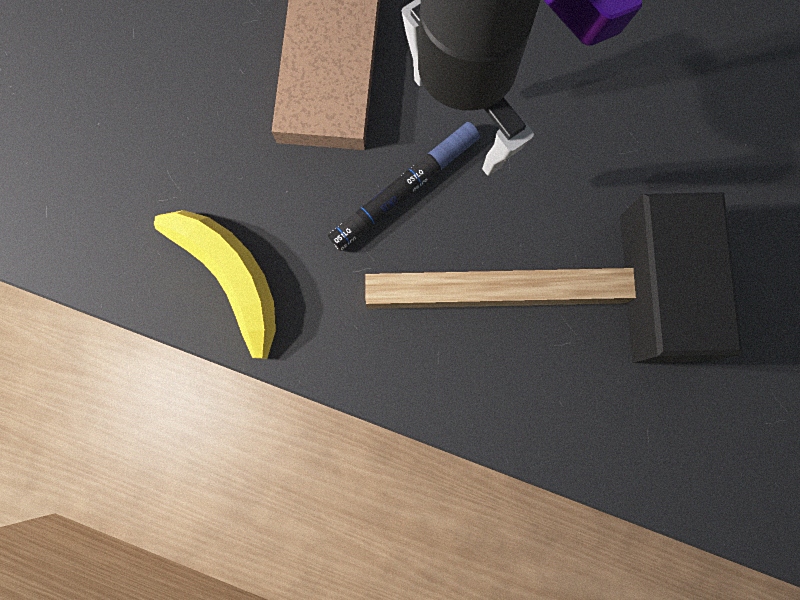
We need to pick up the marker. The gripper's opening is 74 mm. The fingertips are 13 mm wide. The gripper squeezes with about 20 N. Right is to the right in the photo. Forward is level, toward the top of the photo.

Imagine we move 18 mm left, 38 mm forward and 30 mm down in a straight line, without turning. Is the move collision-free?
Yes.
